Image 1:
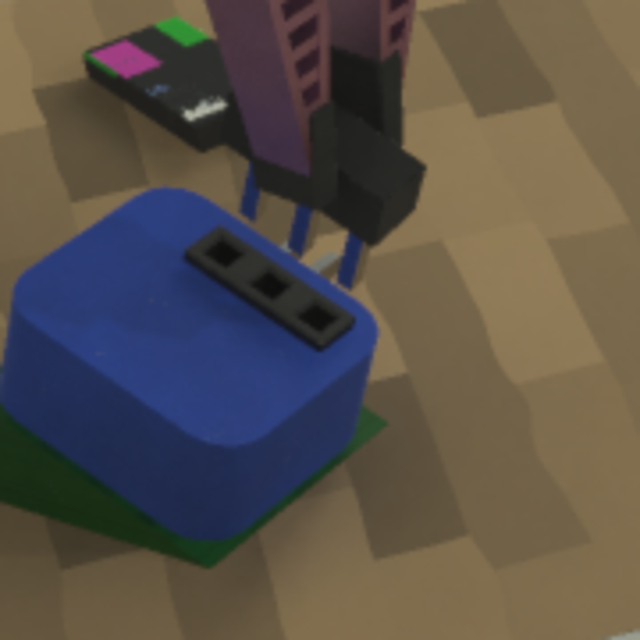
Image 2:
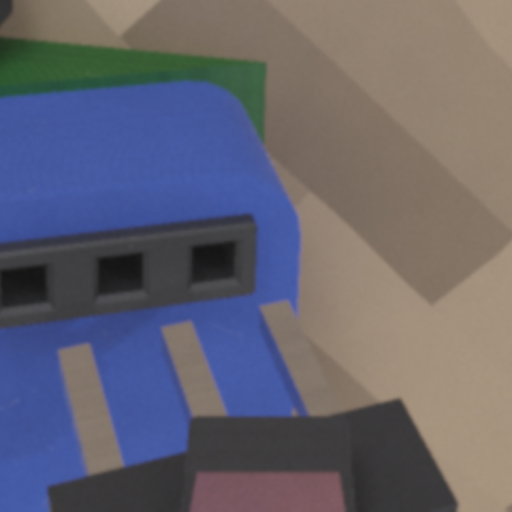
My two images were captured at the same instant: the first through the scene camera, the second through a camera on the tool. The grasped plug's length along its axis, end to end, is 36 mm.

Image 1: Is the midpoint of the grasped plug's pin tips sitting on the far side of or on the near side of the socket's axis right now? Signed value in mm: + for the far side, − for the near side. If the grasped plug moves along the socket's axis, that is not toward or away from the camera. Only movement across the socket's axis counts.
-2.0
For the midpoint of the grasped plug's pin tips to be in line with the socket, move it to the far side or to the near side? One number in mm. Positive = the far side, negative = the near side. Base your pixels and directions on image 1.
2.0
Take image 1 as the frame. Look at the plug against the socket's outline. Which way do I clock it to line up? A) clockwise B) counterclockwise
A
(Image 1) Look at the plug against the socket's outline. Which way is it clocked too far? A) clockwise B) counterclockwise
B
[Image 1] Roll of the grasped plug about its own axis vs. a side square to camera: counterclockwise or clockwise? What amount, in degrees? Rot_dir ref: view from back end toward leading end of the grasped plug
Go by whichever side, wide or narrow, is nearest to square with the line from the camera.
28 deg clockwise
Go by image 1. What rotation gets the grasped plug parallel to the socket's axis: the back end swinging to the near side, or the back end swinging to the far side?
Far side
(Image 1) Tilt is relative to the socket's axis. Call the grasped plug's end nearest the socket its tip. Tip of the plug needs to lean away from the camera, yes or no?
No
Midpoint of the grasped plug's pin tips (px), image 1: (300, 246)
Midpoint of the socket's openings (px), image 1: (270, 283)
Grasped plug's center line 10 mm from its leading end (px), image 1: (307, 214)
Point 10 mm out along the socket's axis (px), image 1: (278, 246)
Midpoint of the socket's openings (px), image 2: (121, 277)
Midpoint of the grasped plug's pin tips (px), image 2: (176, 335)
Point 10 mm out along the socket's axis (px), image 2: (133, 327)
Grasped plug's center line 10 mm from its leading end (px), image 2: (199, 398)
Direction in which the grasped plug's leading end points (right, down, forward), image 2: [-0.32, -0.47, 0.82]
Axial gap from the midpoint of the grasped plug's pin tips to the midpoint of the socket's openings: 13.1 mm
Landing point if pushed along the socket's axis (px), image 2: (157, 270)
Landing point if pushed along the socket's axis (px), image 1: (289, 294)
